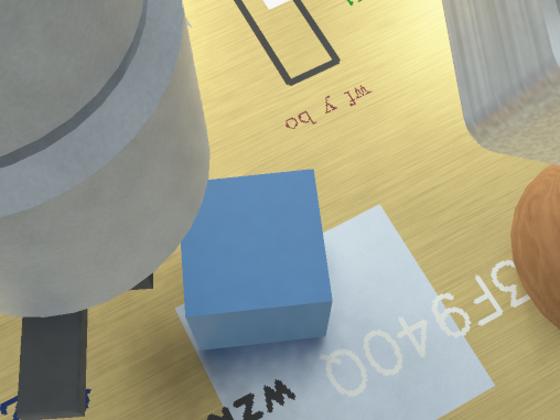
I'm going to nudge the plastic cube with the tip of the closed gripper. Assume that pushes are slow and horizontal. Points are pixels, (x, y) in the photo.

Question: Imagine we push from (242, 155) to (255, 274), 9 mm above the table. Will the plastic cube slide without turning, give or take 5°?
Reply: Yes.
